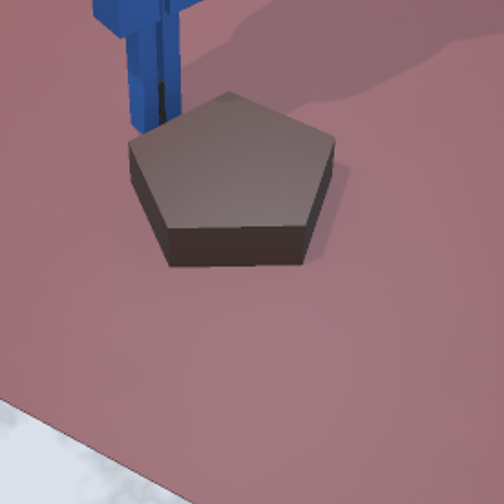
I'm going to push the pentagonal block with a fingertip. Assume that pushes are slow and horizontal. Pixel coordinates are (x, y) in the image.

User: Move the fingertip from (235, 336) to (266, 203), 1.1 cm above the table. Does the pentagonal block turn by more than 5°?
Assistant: Yes.
